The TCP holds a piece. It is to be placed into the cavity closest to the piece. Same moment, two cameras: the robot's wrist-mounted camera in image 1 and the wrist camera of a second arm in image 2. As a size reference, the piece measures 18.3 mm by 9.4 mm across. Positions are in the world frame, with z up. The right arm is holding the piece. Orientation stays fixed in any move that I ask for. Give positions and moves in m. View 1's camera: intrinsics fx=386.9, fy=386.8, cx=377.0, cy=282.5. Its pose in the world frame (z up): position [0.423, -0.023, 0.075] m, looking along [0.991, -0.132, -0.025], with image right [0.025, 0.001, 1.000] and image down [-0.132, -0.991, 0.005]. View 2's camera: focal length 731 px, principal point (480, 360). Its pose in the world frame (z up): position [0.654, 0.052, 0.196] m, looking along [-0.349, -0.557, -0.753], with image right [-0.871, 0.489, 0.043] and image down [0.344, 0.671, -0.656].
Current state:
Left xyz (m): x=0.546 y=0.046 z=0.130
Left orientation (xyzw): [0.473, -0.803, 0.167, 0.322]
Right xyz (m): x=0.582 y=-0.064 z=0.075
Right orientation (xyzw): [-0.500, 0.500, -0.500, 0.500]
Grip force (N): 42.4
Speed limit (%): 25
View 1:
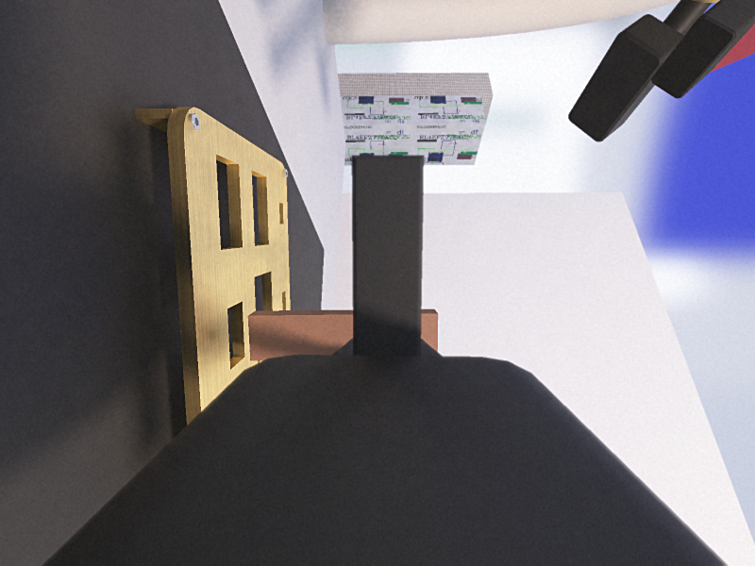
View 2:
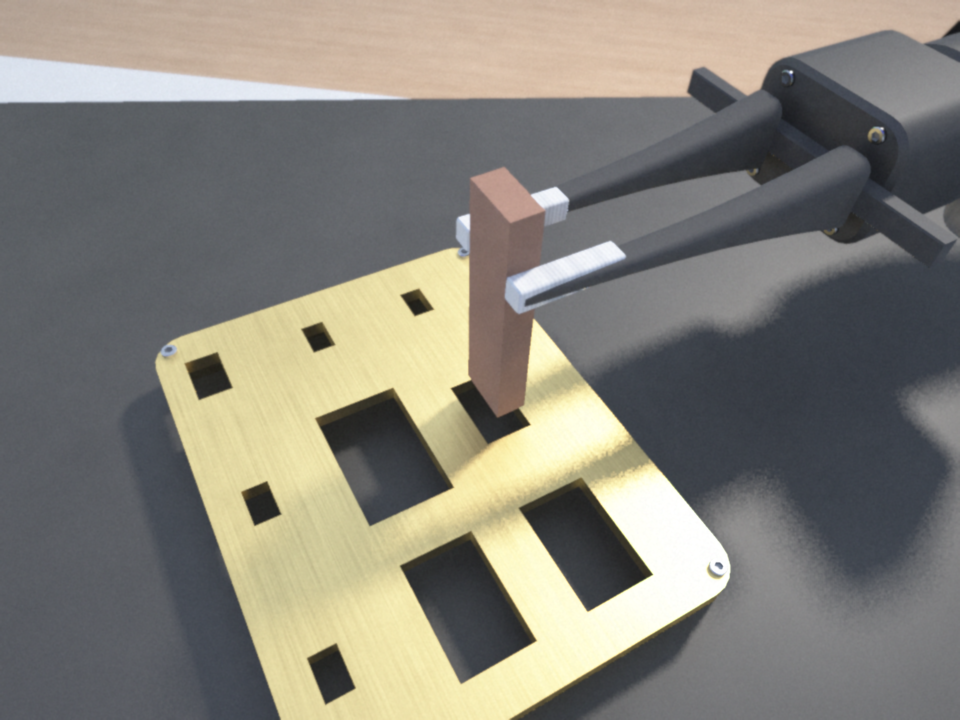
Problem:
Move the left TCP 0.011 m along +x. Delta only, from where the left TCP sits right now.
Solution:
x=0.011 y=0.000 z=0.000
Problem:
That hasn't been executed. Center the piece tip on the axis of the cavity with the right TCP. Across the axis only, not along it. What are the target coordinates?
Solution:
x=0.584 y=-0.064 z=0.075
